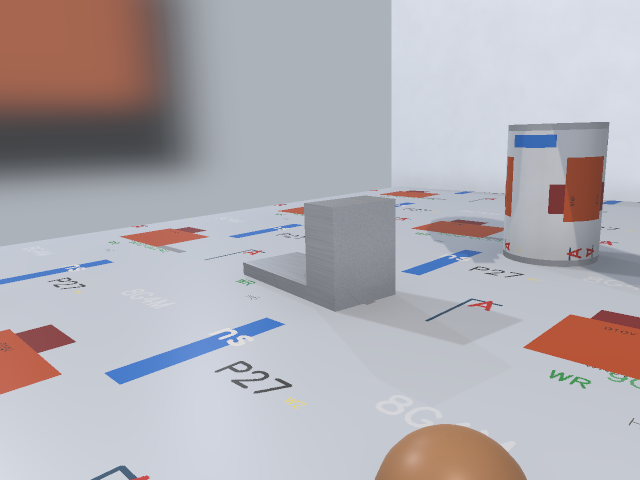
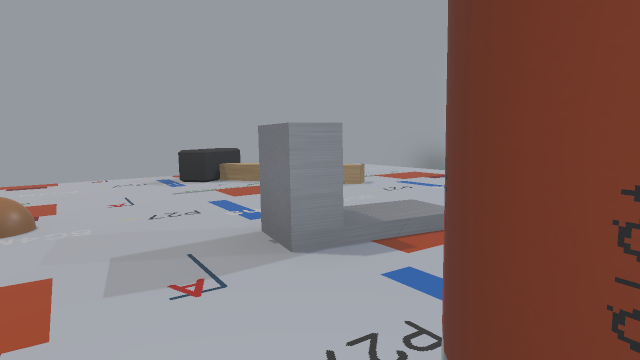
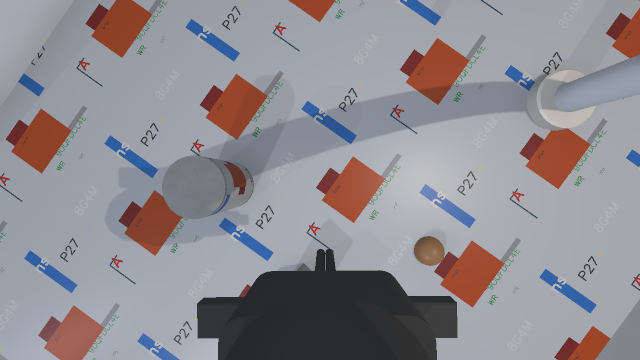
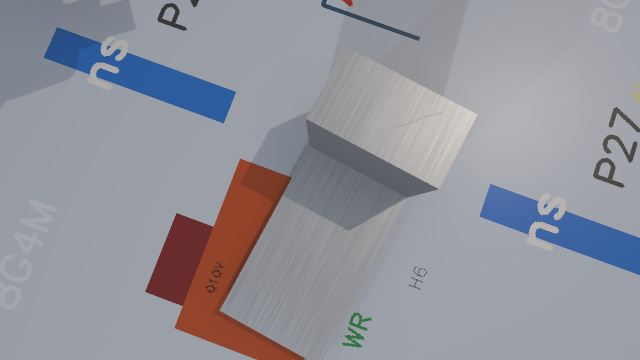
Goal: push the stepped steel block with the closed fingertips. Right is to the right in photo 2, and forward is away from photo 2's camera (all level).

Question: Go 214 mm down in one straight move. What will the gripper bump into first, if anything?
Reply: Nothing
